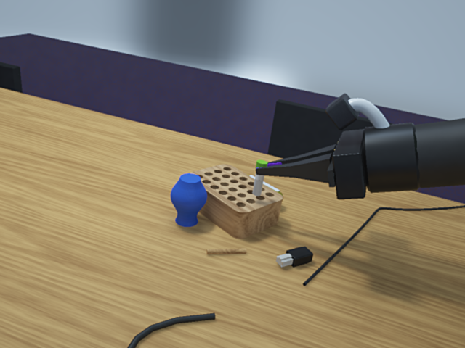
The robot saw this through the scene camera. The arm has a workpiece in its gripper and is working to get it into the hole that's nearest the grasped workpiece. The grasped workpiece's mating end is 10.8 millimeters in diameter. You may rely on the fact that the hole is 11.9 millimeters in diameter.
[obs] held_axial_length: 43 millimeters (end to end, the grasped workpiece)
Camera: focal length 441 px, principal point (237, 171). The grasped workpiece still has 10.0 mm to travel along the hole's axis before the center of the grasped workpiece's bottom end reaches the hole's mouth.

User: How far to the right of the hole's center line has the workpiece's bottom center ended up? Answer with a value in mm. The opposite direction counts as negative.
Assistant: 5.7
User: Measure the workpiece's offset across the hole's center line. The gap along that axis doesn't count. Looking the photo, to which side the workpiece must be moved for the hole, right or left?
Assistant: Left
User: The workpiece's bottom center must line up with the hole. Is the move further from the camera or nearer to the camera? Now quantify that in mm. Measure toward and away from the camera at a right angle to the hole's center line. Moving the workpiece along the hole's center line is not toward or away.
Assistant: Can't tell exactly from this view: probably between 7.0 mm nearer and 4.0 mm further. I'd look again from closer, or from another side.
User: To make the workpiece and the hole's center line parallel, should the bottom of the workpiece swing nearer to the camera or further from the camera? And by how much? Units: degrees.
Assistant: Further, 4.8°
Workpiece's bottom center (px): (256, 194)
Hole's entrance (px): (250, 201)
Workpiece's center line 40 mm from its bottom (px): (261, 164)
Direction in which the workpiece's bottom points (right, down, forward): [-0.14, 0.92, 0.35]
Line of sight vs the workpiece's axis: 66.8°
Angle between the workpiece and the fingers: 71.1°
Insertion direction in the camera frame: [-0.12, 0.89, 0.43]
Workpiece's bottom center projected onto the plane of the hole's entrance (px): (255, 201)
